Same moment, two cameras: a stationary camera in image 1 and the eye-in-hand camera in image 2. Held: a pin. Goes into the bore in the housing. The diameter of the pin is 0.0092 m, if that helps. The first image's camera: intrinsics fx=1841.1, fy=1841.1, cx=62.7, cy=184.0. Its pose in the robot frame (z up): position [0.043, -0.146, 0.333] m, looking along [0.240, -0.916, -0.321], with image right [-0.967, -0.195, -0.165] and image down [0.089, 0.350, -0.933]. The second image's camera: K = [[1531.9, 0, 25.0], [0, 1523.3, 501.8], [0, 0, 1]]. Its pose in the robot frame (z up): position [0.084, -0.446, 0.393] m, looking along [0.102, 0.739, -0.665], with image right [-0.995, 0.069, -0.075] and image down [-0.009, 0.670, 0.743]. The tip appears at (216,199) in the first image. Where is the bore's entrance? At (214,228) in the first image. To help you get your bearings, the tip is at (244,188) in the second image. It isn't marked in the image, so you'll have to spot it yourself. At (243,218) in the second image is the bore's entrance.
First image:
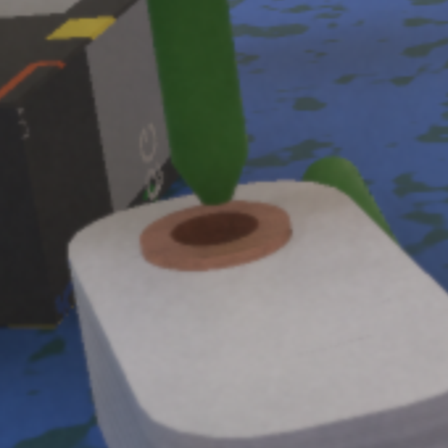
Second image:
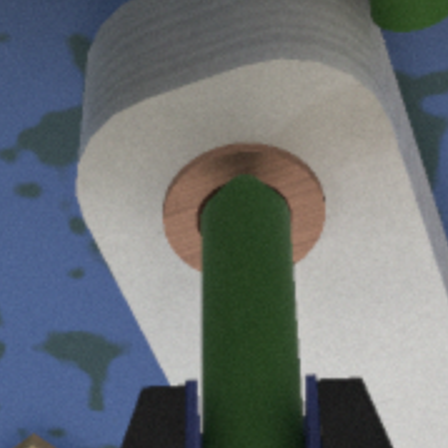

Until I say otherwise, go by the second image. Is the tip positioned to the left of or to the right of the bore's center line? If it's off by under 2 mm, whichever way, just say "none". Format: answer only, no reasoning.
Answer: none

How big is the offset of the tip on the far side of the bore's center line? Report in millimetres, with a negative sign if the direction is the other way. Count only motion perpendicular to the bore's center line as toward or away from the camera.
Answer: -5.2
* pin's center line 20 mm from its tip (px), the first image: (192,37)
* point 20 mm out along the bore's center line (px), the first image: (189,63)
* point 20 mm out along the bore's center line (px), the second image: (247,341)
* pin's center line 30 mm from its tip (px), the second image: (250,383)
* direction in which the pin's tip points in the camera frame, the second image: [0.08, -0.74, 0.67]
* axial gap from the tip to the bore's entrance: 1.6 mm
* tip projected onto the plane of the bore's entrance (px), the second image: (244,179)
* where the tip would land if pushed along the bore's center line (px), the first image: (218,212)

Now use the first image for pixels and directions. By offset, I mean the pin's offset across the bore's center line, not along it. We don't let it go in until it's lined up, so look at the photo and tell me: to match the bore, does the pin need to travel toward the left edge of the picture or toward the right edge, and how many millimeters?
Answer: Toward the left edge, 0.8 mm

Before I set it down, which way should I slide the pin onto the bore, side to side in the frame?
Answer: Left
